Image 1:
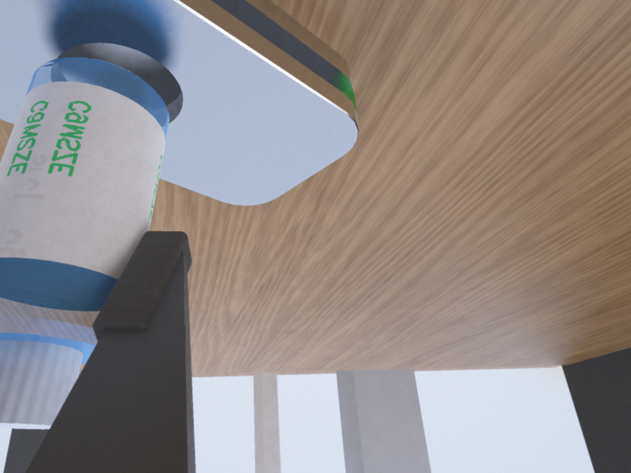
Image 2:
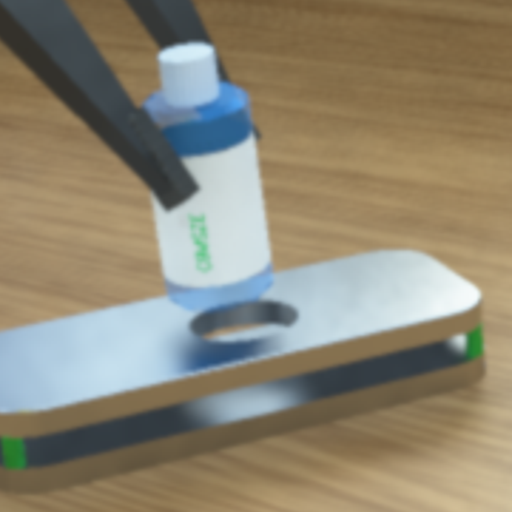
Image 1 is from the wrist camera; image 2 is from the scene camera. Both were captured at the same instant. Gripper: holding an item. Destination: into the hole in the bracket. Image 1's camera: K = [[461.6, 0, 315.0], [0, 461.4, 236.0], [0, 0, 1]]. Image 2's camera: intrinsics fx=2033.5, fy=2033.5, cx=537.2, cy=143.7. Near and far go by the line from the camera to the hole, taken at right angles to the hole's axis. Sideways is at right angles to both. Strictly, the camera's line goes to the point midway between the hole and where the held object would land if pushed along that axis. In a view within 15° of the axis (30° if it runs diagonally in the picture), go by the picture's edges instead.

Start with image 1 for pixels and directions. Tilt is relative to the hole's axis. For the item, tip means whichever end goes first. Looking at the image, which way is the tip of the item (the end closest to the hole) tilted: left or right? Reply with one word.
right
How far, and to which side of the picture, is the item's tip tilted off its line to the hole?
4° to the right
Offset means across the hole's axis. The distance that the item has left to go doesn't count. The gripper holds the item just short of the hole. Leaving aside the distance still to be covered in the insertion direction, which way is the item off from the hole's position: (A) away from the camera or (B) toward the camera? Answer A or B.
B
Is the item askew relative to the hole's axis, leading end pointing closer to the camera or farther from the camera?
closer
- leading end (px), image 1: (105, 100)
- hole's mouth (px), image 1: (119, 92)
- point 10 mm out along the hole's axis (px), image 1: (115, 125)
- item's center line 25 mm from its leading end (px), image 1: (79, 196)
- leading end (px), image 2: (221, 292)
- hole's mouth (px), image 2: (244, 319)
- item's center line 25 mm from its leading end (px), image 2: (208, 206)
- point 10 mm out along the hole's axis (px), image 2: (240, 284)
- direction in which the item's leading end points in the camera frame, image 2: [0.08, 0.93, 0.36]
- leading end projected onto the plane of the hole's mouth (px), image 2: (224, 318)
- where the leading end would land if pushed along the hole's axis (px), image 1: (109, 74)
